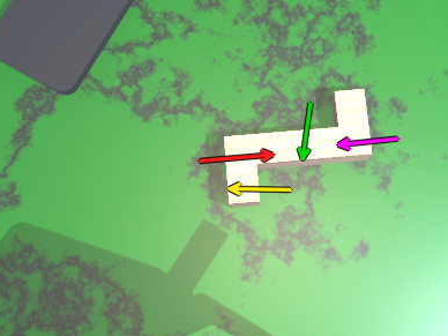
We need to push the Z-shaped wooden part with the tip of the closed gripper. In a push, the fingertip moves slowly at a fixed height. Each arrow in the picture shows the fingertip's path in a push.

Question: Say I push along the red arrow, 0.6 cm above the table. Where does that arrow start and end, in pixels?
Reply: From [200, 160] to [272, 154]

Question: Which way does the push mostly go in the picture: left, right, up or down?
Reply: right

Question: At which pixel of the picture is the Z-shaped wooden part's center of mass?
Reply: [297, 148]

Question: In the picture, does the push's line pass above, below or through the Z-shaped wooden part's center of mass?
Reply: Through it

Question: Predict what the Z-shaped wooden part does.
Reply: It slides along with almost no turn.
